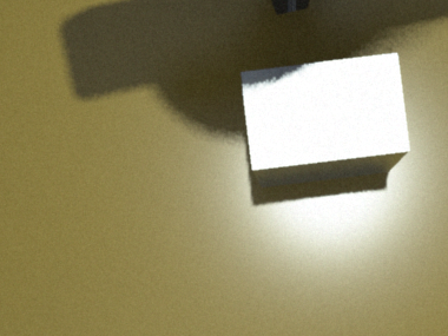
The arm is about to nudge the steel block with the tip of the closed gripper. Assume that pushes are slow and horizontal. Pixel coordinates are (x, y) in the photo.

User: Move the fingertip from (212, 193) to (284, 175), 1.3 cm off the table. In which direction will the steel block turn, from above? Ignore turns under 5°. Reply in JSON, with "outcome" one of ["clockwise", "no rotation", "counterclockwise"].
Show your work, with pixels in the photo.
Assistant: In the photo, it goes mostly right.
The center of mass is at (322, 127). Projected to the push's height, it's at (321, 131).
The push's line passes below the center of mass.
Pushing right, below the center of mass, turns it counterclockwise.
Answer: {"outcome": "counterclockwise"}
